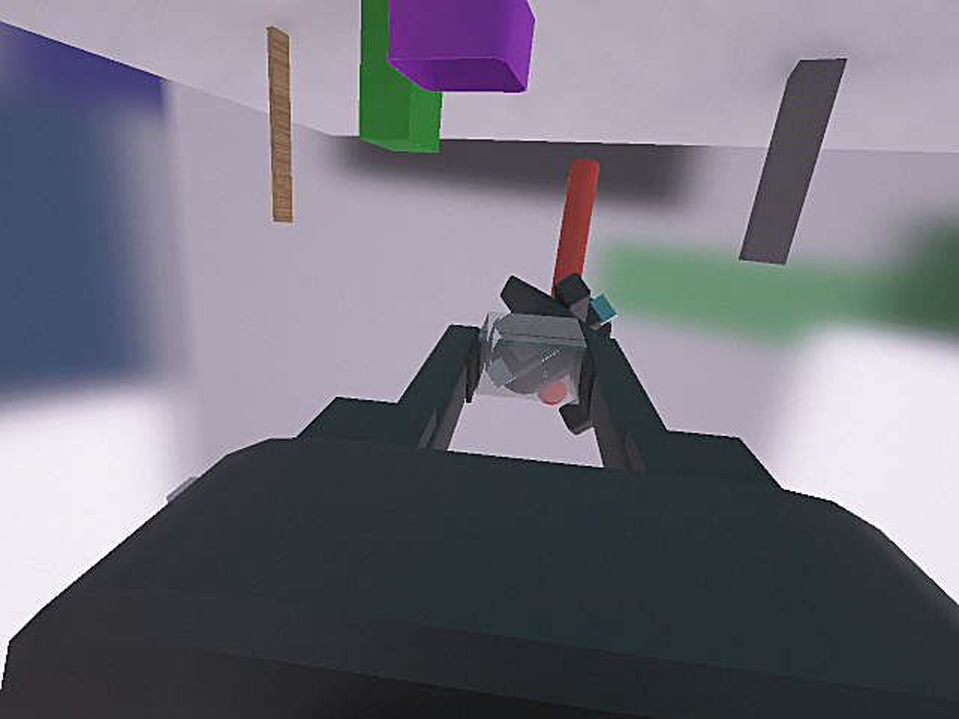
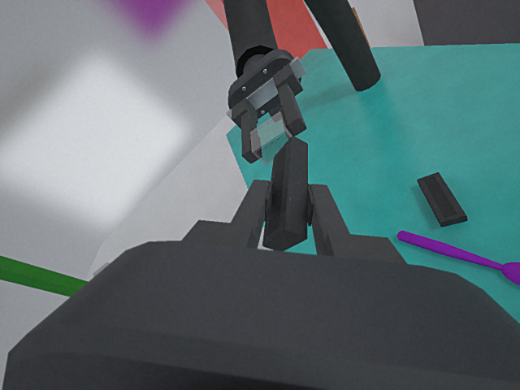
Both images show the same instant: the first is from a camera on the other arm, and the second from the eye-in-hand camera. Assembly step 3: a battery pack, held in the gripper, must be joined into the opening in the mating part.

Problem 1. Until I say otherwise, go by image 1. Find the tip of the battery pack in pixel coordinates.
[562, 333]

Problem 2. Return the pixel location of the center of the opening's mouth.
[530, 339]

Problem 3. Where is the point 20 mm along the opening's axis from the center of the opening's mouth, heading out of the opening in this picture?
[530, 326]

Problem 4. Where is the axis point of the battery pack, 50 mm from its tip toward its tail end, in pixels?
[537, 308]

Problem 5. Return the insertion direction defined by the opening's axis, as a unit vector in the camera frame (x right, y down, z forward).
[-0.10, 0.34, -0.93]

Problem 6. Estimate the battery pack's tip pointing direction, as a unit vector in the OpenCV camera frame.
[0.13, 0.32, -0.94]

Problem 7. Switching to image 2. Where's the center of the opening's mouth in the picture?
[274, 149]

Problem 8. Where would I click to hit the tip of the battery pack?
[290, 150]

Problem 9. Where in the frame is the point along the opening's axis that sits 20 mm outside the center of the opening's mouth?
[277, 163]

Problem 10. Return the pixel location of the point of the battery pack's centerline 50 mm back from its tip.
[286, 198]

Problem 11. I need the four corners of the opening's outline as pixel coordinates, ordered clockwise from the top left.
[255, 152], [284, 134], [294, 146], [266, 163]

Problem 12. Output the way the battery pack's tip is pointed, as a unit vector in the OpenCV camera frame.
[0.11, -0.80, 0.59]

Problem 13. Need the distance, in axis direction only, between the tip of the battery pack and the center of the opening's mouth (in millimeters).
16 mm

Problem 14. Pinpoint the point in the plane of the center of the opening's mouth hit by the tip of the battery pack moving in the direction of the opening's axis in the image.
[287, 140]

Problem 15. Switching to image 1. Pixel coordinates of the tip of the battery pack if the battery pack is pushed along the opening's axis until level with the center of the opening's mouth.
[564, 344]

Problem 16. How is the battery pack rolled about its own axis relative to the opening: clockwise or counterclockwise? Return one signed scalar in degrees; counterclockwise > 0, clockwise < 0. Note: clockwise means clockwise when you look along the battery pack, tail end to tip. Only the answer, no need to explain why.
25

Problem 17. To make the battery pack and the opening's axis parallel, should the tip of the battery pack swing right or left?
Left

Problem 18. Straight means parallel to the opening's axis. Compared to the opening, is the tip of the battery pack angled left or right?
Right.

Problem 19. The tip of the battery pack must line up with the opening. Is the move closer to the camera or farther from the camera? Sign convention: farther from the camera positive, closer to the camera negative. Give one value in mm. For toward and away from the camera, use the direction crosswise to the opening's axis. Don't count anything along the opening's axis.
-4

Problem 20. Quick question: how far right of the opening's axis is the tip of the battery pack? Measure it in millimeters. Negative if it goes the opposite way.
14

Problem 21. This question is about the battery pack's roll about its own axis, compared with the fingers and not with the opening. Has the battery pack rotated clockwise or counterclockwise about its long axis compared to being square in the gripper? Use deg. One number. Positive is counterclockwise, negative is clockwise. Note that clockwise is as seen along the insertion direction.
-30
